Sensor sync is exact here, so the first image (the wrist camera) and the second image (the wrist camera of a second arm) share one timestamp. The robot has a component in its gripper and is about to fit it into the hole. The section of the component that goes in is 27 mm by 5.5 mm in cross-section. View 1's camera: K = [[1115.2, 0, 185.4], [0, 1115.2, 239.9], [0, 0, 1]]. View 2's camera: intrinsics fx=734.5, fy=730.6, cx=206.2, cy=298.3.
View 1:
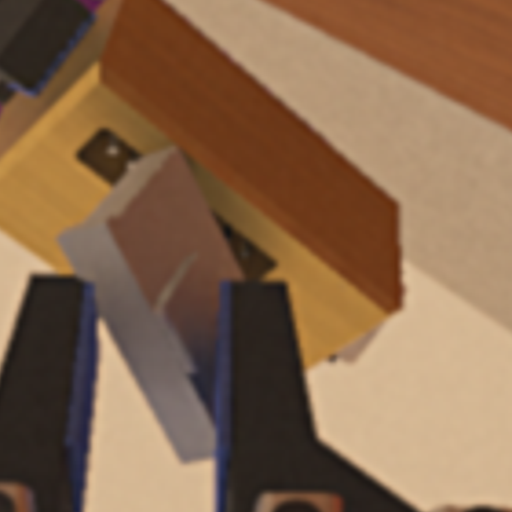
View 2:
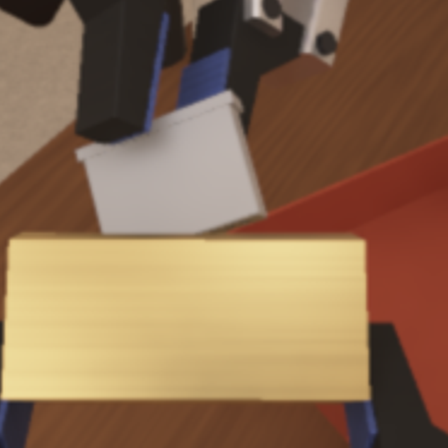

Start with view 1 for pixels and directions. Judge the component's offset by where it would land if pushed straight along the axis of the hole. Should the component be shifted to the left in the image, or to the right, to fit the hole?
It should be shifted to the left.
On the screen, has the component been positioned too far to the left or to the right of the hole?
It has been positioned too far to the right.
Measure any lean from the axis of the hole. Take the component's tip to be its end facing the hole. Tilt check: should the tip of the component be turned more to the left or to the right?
left
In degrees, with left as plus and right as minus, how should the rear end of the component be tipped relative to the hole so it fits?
-13.4°
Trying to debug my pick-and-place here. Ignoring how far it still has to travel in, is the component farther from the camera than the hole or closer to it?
Farther
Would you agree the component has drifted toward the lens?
No
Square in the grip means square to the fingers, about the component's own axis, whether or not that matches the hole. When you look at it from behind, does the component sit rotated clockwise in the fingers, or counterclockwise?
counterclockwise
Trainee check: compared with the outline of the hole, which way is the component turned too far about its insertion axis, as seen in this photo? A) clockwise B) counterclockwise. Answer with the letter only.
A
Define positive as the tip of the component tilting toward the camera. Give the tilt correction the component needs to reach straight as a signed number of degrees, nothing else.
6.9
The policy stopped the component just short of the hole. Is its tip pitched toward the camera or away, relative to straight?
Its tip is pitched away from the camera.
